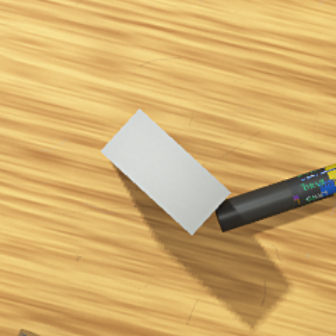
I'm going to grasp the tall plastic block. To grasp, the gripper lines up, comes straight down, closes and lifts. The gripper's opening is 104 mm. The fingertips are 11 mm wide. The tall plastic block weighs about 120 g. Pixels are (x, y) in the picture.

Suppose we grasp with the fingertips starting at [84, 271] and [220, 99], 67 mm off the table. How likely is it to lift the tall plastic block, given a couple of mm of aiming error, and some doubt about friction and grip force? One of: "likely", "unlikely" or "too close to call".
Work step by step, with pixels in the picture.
Way in: clear.
The fingers overlap it by 20 mm from their tips.
Width at the pads: 29 mm
Once gripped, the pads press on it head-on.
Weight: about 120 g
Center of mass: [162, 169], 1 mm horizontally from the middle of where it's gripped
The pads can hold that.
Answer: likely
